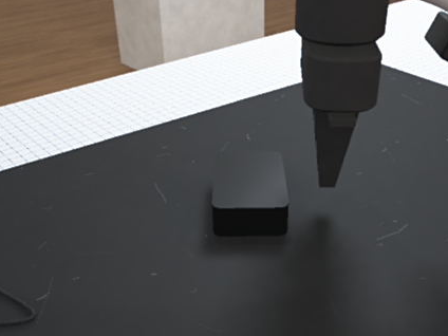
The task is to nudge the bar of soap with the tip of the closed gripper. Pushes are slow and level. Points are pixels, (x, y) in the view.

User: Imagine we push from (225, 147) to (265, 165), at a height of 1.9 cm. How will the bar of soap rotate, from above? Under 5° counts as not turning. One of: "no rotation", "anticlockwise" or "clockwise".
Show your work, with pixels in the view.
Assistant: In the view, it goes mostly right.
The center of mass is at (249, 190). Projected to the push's height, it's at (249, 185).
The push's line passes above the center of mass.
Pushing right, above the center of mass, turns it clockwise.
Answer: clockwise
